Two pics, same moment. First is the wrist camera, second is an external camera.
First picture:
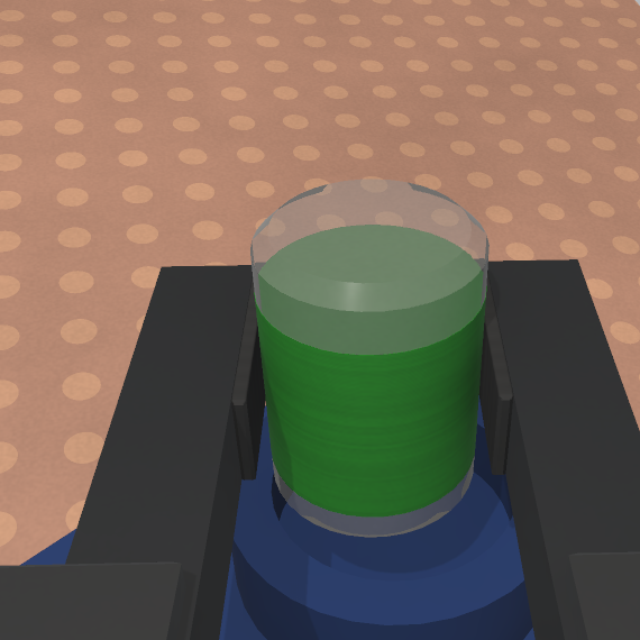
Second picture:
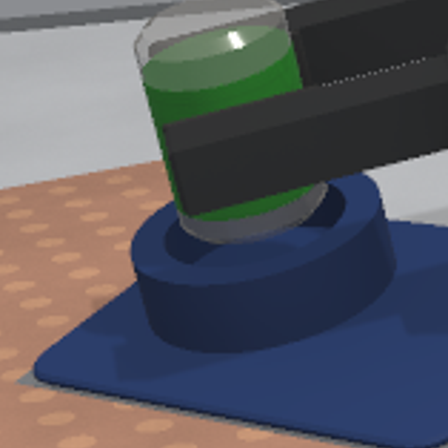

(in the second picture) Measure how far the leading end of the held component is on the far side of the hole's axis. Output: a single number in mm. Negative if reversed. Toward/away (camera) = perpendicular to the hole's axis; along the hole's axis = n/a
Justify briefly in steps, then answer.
The second picture: leading end at (255, 213), hole at (254, 221)
The first picture: leading end at (373, 469), hole at (394, 480)
Let g be the gap along the axis, d the offset away from the second picture's camera, and s the offset to the right in the second picture
s ≈ 0.5 mm
In the second picture it looks 1.2 mm out along the axis: 0.91 g + 0.41 d = 1.2
In the first picture it looks -2.7 mm across the axis (right is positive): 1.0 d + 0.03 s = -2.7
Solving: g = 2.5 mm, d = -2.7 mm
So: -2.7
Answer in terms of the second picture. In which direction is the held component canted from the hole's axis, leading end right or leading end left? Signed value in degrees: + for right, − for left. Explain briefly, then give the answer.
Leading end at (255, 213)
30 mm back along its center line: (215, 54)
If it were straight, that would be at (215, 54)
The difference has a component of 0.1 px right
At about 5.98 px/mm, that's 0.1 / 5.98 = 0.0 mm
Its back end leans asin(0.0 / 30) = 0° that way
So: 0
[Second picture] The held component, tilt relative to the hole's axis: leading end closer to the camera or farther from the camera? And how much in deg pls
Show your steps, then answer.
If it were straight, the held component would be seen about 66° from end-on
It's seen about 66° from end-on
Its back end leans 66 - 66 = 0°
So: 0°
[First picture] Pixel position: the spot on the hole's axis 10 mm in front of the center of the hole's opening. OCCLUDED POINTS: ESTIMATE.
(394, 424)
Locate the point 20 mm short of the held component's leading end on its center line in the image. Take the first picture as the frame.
(371, 349)
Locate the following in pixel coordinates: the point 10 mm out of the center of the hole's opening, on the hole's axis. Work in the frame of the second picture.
(241, 169)
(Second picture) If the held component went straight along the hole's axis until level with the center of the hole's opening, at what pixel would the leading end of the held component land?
(259, 226)
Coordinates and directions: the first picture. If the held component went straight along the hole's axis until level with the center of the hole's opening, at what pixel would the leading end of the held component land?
(374, 483)
